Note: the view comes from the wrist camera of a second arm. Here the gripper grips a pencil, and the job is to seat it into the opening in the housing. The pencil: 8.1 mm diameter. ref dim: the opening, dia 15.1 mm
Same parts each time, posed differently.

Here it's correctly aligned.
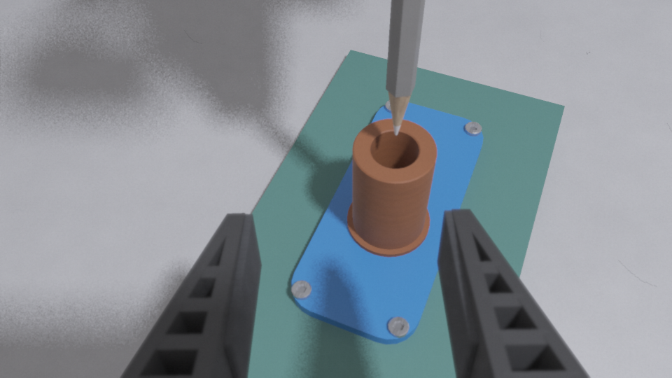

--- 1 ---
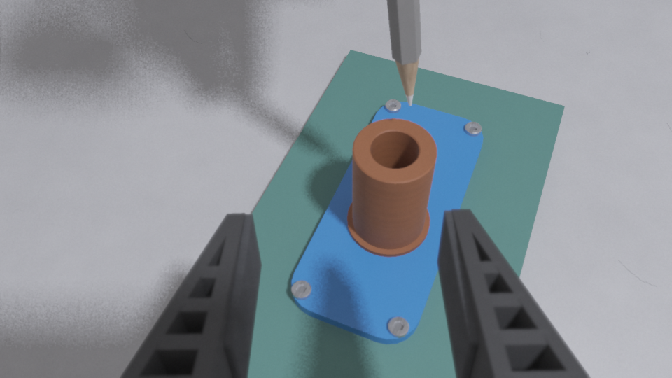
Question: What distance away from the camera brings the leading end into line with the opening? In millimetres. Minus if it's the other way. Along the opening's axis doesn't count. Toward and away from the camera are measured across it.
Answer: -7.3
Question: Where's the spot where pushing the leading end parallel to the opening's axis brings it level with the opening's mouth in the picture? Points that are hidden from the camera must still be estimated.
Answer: (407, 132)
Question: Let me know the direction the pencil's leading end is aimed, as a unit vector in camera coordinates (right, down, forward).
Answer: [0.15, 0.59, 0.80]
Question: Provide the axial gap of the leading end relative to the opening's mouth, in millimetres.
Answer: 12.3 mm

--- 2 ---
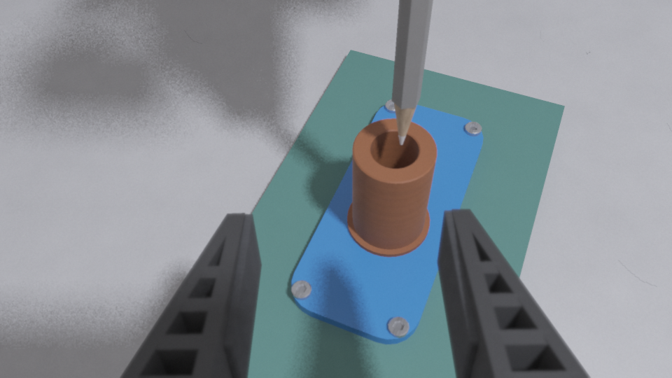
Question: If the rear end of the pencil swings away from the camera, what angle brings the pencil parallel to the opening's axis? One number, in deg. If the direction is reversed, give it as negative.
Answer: 0
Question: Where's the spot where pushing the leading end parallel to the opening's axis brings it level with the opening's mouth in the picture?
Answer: (400, 148)
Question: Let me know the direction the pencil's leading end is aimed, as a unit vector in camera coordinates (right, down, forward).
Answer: [0.02, 0.58, 0.81]
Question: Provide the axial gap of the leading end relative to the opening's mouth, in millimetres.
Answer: 2.3 mm

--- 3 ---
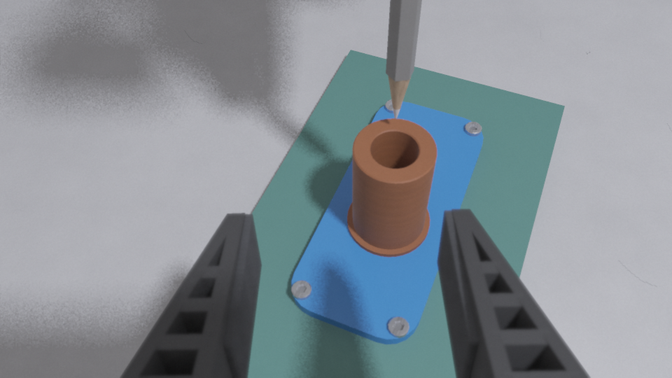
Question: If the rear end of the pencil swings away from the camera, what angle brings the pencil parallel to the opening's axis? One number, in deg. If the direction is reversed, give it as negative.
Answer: 1
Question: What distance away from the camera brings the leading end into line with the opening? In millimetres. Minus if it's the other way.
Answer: -8.5
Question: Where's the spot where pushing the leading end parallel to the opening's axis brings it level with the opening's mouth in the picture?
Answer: (394, 128)
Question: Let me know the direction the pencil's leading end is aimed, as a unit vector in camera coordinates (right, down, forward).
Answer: [0.03, 0.57, 0.82]
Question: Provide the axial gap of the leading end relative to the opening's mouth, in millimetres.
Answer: 4.9 mm

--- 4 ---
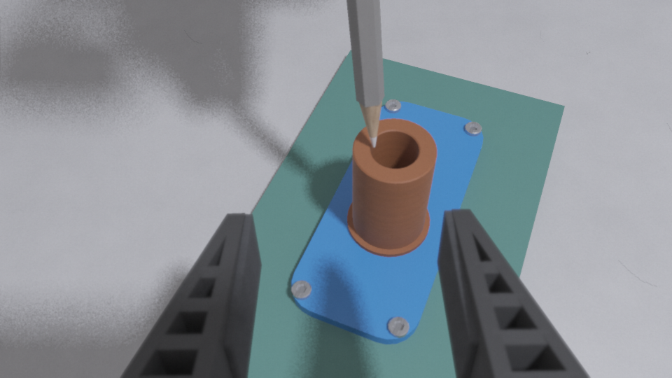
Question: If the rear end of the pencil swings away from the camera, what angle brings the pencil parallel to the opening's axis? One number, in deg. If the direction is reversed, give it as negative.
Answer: -5
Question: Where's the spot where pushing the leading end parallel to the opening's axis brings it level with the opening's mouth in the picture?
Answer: (373, 148)
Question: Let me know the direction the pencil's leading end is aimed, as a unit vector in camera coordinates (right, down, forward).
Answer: [0.10, 0.66, 0.75]
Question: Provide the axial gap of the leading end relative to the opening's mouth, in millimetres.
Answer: 0.9 mm

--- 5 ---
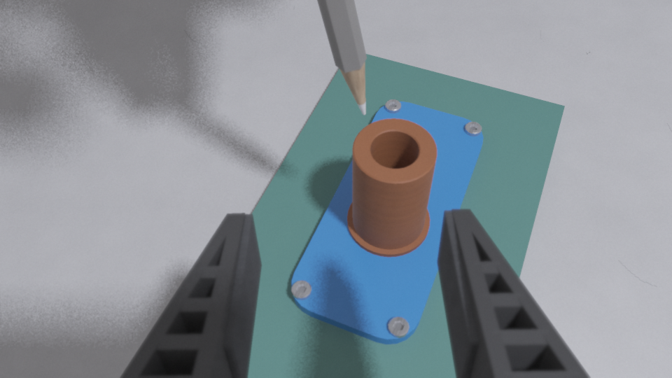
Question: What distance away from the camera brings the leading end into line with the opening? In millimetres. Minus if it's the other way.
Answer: 4.3
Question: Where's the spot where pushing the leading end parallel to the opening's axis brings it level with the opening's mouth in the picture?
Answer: (363, 158)
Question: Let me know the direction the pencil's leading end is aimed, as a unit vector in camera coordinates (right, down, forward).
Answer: [0.21, 0.58, 0.79]
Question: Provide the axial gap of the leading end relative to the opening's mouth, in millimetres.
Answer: 19.6 mm

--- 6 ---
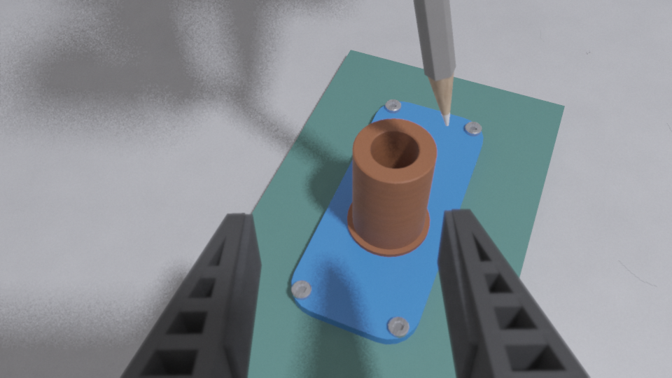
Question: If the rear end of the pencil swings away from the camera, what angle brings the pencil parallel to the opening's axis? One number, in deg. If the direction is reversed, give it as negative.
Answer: -3
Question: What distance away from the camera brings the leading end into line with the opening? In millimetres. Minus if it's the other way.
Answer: 3.4
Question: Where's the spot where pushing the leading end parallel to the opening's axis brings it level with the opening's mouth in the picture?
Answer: (439, 163)
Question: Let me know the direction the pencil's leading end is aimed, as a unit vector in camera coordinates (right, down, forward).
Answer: [0.23, 0.64, 0.74]
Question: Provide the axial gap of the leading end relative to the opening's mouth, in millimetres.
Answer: 17.2 mm

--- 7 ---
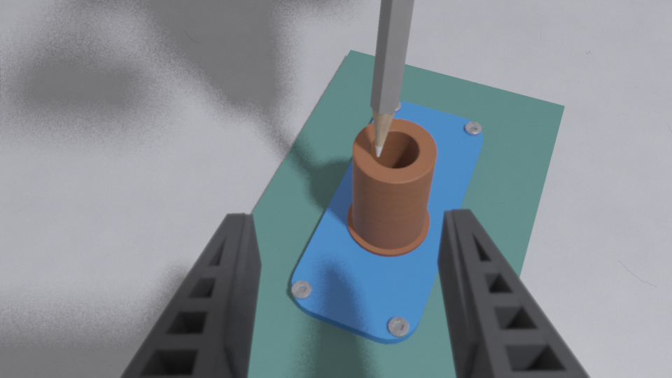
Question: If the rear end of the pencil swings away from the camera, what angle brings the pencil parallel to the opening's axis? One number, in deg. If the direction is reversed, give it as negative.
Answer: -8
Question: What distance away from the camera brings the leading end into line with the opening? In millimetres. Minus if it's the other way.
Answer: 4.5
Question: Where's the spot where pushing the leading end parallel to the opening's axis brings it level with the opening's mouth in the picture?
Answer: (377, 159)
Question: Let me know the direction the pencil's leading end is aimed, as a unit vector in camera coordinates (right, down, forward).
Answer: [-0.04, 0.68, 0.73]
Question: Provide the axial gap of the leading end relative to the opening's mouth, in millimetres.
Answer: 1.5 mm
